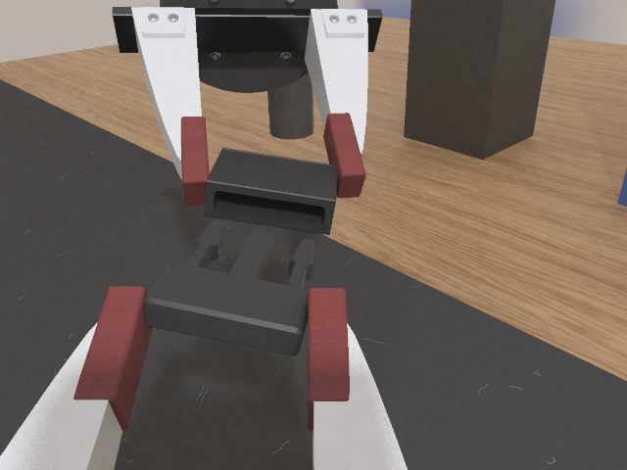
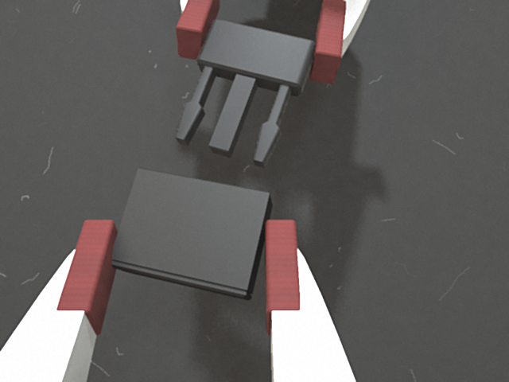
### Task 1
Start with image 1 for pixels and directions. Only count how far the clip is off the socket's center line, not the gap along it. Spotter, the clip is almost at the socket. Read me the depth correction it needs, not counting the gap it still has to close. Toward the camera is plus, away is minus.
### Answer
+4.2 mm

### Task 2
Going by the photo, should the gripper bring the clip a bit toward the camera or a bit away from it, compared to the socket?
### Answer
A bit toward the camera, 4.2 mm.

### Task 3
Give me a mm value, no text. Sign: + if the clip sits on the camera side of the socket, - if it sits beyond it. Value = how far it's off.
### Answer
-4.2

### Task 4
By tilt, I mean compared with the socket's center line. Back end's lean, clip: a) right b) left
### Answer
b

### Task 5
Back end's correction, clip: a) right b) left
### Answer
a

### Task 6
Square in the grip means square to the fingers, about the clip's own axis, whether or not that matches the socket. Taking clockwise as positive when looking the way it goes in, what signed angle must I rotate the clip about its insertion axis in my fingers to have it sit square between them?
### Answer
-8°

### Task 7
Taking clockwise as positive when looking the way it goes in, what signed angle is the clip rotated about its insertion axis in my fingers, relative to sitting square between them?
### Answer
8°
